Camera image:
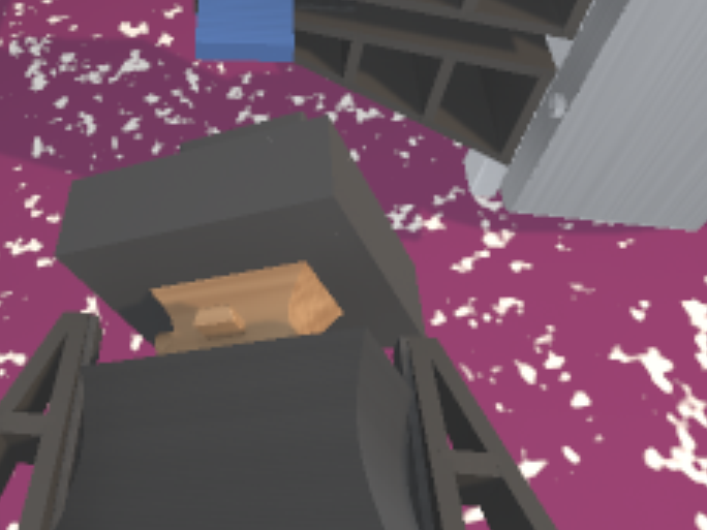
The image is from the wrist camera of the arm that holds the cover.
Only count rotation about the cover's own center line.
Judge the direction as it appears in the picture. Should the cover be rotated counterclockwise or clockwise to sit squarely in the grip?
Clockwise
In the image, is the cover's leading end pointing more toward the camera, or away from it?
Away
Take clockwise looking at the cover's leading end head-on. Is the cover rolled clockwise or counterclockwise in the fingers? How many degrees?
Clockwise, 25°
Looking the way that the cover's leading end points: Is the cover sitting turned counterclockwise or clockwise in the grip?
Counterclockwise
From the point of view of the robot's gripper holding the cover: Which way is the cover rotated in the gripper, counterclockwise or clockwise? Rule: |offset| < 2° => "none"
Counterclockwise
